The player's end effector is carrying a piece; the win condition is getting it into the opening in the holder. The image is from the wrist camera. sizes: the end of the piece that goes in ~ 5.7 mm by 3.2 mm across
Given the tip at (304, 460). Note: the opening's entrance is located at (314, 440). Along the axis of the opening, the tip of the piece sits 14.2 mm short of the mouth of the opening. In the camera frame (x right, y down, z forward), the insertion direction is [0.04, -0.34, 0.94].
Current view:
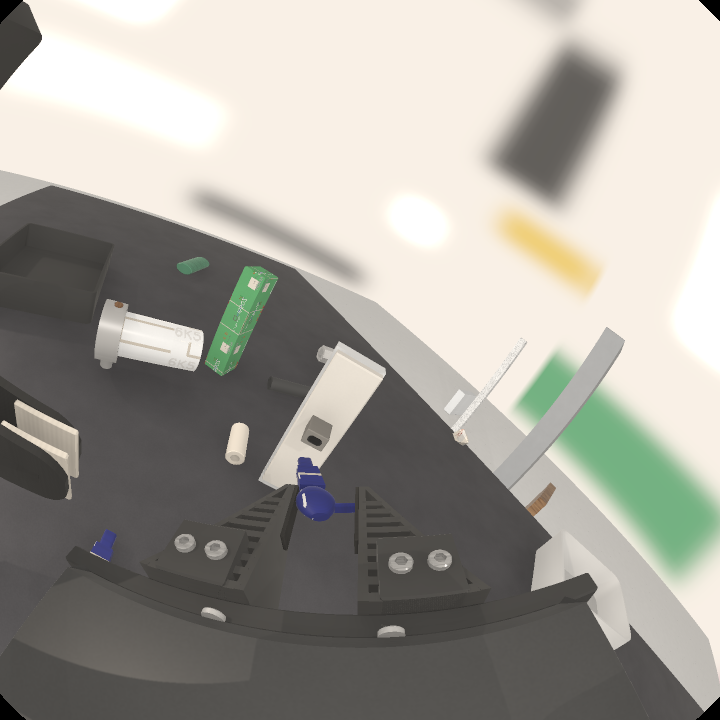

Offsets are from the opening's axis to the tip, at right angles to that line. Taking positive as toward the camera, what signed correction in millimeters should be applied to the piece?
+0.9 mm
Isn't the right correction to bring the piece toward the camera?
Yes
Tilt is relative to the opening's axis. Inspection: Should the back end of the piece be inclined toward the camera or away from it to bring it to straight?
The back end should be inclined 15° away from the camera.
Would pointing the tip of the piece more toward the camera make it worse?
No
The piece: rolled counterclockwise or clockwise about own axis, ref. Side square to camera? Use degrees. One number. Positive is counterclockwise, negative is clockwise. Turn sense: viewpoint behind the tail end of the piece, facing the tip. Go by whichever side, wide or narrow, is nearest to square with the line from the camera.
-19
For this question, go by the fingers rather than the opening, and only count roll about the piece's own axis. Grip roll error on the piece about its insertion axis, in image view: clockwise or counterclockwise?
clockwise
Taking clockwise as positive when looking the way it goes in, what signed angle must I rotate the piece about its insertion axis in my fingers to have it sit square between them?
-11°
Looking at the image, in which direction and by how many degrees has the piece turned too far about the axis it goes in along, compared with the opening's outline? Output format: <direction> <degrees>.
counterclockwise 20
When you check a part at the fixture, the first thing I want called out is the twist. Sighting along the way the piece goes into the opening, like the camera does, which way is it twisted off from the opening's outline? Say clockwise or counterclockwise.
counterclockwise
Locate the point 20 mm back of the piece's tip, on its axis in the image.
(311, 486)
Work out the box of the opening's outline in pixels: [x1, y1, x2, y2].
[307, 435, 321, 445]
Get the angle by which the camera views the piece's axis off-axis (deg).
29 deg
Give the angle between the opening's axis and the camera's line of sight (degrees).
37 deg
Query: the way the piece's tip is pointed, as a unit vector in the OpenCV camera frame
[-0.29, -0.17, 0.94]
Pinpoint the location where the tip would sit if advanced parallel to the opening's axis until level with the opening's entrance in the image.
(310, 441)
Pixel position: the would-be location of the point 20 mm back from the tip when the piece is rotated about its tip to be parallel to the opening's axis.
(294, 493)
